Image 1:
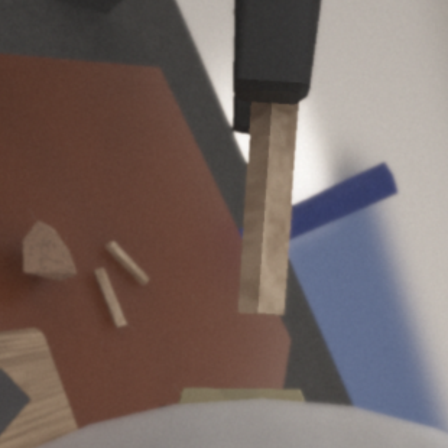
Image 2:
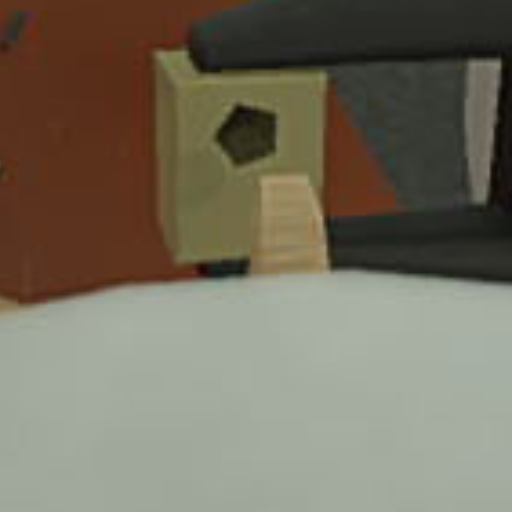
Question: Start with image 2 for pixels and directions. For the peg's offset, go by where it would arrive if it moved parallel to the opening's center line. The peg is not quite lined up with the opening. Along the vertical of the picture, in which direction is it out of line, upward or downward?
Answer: Downward
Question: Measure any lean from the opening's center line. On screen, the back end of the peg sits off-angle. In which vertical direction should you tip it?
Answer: Down
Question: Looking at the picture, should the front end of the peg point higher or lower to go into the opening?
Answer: higher
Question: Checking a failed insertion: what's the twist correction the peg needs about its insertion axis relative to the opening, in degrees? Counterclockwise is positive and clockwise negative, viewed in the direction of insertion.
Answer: -23°
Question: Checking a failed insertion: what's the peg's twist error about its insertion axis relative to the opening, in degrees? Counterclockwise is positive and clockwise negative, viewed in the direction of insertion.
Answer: 23°
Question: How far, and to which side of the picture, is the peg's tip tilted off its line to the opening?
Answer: 14° to the right
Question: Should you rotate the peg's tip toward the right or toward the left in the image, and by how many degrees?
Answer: Toward the left, 14°
